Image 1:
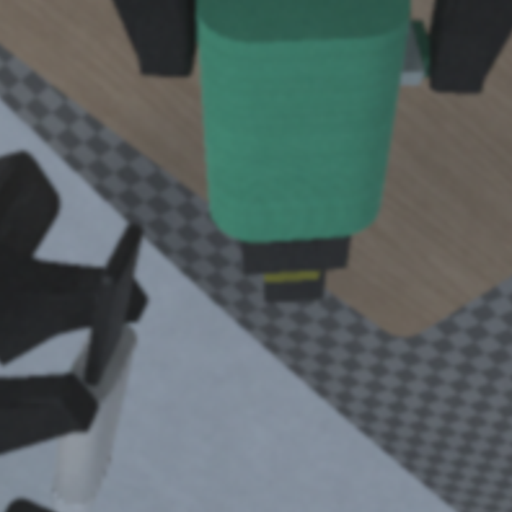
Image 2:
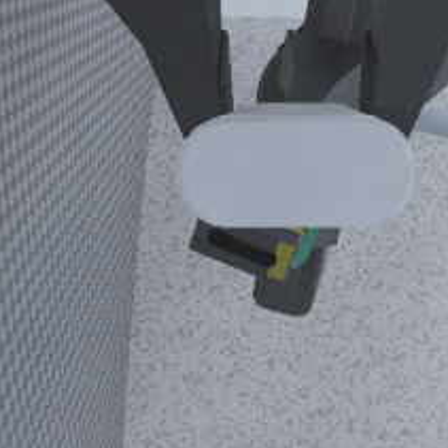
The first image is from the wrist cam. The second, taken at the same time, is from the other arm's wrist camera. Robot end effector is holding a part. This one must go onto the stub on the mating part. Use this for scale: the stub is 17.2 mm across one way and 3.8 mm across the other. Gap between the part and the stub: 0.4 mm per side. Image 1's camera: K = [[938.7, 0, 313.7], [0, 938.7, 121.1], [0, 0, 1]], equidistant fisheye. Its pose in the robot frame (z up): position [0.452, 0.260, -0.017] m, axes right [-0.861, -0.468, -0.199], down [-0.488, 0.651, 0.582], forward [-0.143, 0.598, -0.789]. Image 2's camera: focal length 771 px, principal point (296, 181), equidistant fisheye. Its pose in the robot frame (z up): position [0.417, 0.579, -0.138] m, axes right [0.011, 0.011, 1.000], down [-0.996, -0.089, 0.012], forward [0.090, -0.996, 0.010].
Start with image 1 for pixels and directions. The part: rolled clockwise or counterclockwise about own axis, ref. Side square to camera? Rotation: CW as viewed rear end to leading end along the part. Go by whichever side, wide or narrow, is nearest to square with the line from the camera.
Counterclockwise

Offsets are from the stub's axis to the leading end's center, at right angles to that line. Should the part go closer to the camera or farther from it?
Closer

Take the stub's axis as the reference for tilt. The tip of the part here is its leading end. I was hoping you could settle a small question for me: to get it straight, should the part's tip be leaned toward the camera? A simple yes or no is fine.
Yes

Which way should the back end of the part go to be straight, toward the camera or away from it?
Away from the camera, by 9°.

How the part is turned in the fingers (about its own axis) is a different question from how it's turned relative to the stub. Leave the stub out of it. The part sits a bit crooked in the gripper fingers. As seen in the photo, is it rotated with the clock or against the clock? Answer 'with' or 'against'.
against

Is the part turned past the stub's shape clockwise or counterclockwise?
counterclockwise

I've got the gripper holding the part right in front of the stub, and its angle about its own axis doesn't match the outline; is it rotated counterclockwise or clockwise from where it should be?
It's rotated 20° counterclockwise from where it should be.
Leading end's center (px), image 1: (288, 249)
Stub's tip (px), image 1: (123, 250)
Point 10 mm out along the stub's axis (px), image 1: (129, 216)
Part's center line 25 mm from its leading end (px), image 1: (291, 171)
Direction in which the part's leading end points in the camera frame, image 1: [-0.04, 0.67, 0.74]
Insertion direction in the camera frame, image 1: [-0.27, 0.74, 0.62]
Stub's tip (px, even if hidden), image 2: (296, 123)
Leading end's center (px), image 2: (241, 248)
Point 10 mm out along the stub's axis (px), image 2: (296, 121)
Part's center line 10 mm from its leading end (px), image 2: (251, 232)
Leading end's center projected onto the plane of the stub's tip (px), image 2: (240, 250)
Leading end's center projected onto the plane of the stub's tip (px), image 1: (285, 257)

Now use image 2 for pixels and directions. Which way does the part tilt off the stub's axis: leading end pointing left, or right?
Left

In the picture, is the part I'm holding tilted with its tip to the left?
Yes

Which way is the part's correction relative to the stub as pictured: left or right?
Right

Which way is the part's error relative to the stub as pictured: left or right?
Left
